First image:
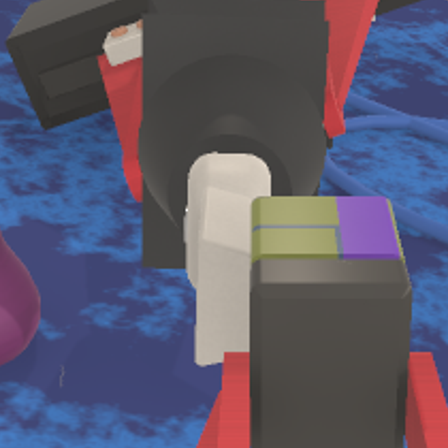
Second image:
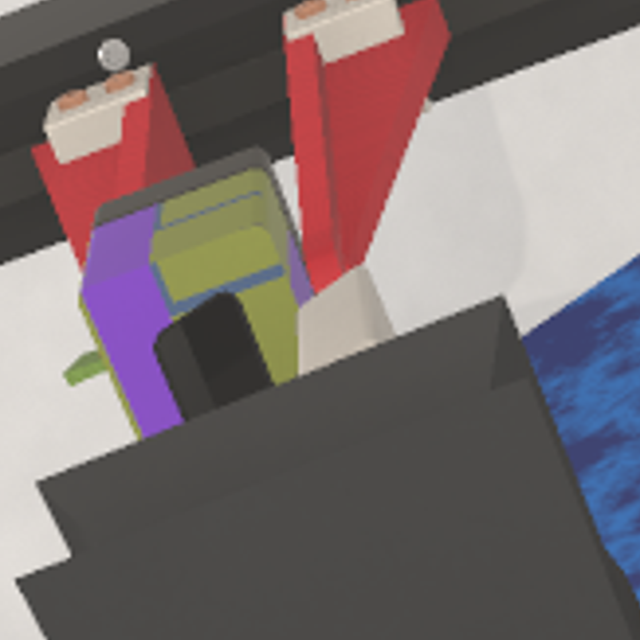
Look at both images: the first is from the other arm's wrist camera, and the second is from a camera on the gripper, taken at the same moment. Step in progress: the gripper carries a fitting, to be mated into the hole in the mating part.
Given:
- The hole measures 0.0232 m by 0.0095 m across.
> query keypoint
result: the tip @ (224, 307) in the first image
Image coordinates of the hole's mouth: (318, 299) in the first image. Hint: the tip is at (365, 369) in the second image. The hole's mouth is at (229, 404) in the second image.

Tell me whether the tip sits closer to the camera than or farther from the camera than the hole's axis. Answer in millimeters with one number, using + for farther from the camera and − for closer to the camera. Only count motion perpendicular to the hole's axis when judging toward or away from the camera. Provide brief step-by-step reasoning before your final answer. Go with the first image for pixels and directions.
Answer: The first image: tip at (224, 307), hole at (318, 299)
The second image: tip at (365, 369), hole at (229, 404)
Let g be the gap along the axis, d the offset away from the first image's camera, and s the offset to the right in the first image
s ≈ -15.3 mm
In the first image it looks 0.3 mm out along the axis: 0.44 g - 0.9 d - 0.07 s = 0.3
In the second image it looks -4.2 mm out along the axis: 0.35 g + 0.87 d + 0.34 s = -4.2
Solving: g = 0.3 mm, d = 1.0 mm
Final answer: 1.0
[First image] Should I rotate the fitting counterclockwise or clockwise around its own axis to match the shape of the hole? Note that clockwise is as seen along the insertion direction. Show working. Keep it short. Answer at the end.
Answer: Across its tip, its midline runs from (197, 306) to (250, 308)
Matched to the hole, that would run from (197, 307) to (250, 307)
So it's rolled about 2° counterclockwise
Final answer: clockwise
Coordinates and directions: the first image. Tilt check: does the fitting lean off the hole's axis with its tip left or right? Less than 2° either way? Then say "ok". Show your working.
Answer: Tip at (224, 307)
50 mm back along its center line: (229, 195)
If it were straight, that would be at (229, 195)
The difference has a component of 0.0 px left
At about 5.13 px/mm, that's 0.0 / 5.13 = 0.0 mm
Its back end leans asin(0.0 / 50) = 0° that way
Final answer: ok
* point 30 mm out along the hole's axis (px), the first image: (311, 228)
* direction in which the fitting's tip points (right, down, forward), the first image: [0.00, 0.43, -0.90]
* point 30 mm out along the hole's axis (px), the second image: (226, 513)
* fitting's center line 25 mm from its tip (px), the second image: (375, 455)
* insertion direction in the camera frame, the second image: [-0.01, -0.46, 0.89]
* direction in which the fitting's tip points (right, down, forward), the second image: [-0.01, -0.46, 0.89]
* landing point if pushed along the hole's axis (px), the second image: (365, 369)
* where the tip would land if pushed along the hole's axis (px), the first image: (224, 307)
